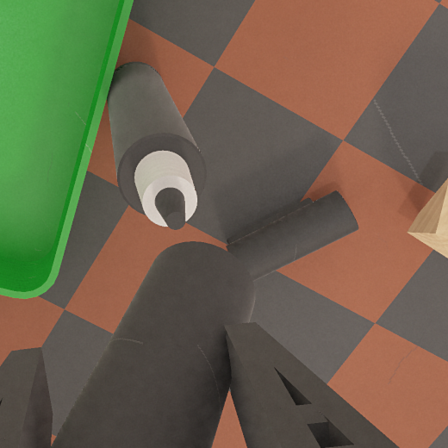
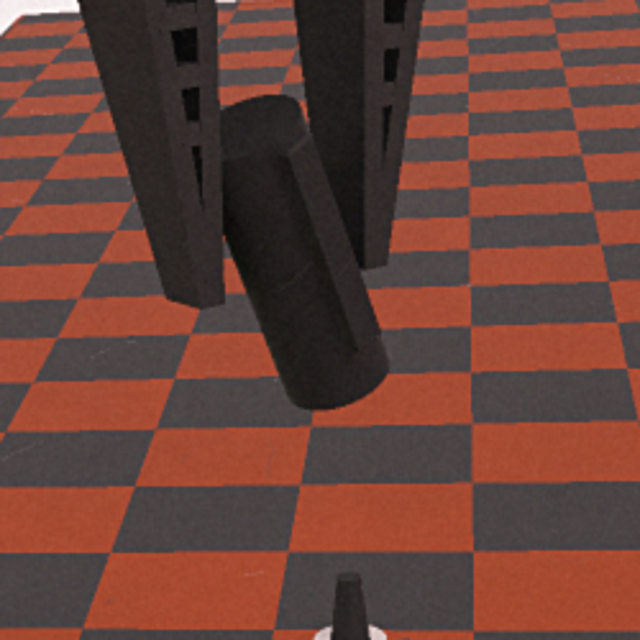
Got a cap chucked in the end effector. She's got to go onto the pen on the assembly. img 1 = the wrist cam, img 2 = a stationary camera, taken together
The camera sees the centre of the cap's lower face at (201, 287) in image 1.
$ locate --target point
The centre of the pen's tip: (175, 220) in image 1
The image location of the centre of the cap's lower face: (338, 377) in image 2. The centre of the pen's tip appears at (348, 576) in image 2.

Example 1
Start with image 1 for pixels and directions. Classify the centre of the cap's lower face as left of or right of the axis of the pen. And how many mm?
0.6 mm right
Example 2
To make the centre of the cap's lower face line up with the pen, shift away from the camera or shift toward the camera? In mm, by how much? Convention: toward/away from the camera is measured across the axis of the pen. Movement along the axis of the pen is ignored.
1.8 mm away
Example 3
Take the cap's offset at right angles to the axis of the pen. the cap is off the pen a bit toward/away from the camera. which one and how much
toward, 1.8 mm
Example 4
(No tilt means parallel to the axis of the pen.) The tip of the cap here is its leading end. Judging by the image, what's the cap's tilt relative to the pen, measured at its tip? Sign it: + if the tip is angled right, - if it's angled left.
22°
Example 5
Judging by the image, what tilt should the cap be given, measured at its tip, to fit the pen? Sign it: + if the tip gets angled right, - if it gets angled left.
-22°
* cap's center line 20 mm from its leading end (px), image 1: (163, 376)
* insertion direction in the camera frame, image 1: [0.02, -0.33, 0.94]
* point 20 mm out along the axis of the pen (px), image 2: (345, 449)
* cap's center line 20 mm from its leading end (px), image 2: (295, 264)
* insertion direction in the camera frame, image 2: [0.10, 0.91, 0.41]
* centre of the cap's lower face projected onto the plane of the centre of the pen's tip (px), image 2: (343, 571)
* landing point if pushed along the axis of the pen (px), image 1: (176, 211)
